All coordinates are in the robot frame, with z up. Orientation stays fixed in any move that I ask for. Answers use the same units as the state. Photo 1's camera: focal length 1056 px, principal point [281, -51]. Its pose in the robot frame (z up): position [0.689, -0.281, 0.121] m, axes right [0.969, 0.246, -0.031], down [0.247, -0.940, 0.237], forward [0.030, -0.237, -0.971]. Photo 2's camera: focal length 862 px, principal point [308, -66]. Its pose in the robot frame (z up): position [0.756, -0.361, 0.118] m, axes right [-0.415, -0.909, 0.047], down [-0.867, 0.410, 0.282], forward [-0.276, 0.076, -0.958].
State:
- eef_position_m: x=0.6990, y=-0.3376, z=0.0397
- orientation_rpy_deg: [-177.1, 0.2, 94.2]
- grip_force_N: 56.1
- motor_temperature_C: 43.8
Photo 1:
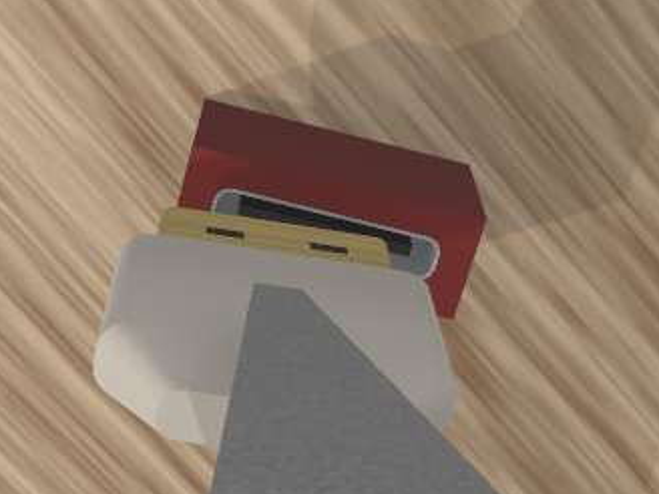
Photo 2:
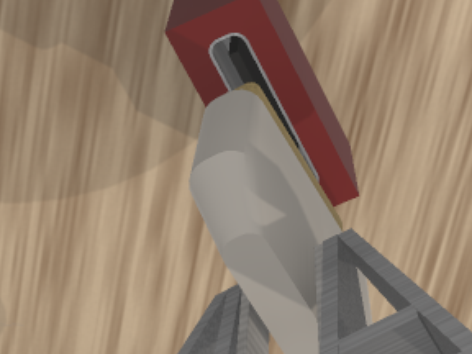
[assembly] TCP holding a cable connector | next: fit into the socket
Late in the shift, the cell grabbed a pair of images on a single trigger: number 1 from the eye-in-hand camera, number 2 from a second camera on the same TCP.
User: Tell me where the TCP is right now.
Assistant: x=0.6990, y=-0.3376, z=0.0397
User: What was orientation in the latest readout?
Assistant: [-177.1, 0.2, 94.2]
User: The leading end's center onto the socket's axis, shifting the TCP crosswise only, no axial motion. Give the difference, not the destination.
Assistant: x=0.0057, y=0.0005, z=0.0000
